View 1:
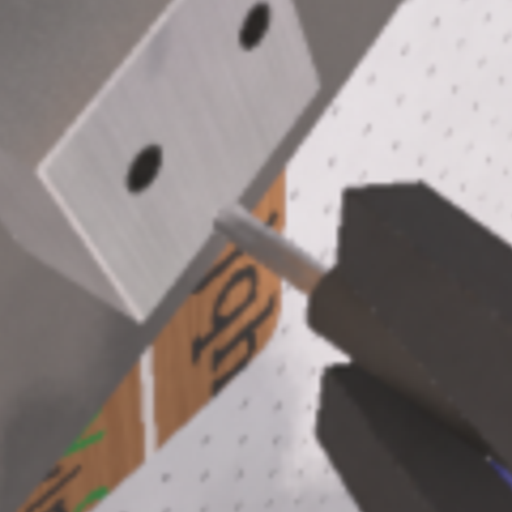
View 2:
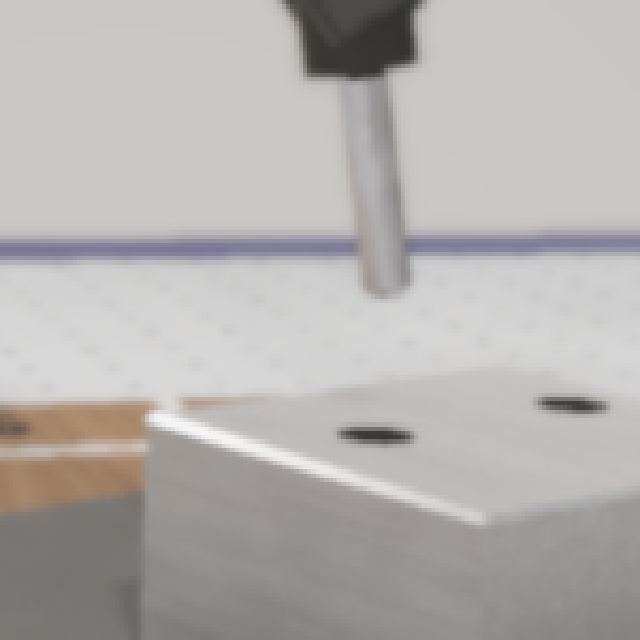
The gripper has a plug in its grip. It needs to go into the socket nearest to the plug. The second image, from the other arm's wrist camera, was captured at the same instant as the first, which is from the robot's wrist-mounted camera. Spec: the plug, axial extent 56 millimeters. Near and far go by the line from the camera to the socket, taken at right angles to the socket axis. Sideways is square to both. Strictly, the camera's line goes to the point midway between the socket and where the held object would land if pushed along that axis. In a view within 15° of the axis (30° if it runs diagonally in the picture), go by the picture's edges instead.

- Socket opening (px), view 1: [144, 169]
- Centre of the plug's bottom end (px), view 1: [222, 215]
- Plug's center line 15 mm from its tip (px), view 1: [315, 280]
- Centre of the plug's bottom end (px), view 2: [388, 294]
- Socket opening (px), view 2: [376, 435]
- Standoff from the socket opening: 11.7 mm
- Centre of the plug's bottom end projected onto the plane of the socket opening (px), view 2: [380, 437]
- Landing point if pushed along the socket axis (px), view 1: [144, 173]

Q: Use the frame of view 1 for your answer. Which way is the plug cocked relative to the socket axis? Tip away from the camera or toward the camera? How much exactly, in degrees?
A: 8° away

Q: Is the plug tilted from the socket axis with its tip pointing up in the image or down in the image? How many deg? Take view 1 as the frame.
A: 5° up

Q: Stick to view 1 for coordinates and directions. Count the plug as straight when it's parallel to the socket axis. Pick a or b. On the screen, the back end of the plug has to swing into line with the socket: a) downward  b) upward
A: b

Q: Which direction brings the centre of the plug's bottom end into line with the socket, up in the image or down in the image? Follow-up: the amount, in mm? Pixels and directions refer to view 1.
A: 0.4 mm up

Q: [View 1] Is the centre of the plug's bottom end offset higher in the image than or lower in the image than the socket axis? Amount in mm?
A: 0.4 mm lower

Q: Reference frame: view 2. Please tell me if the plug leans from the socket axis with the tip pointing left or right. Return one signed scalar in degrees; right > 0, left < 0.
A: 10

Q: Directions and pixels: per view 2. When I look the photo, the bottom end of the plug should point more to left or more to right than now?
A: left
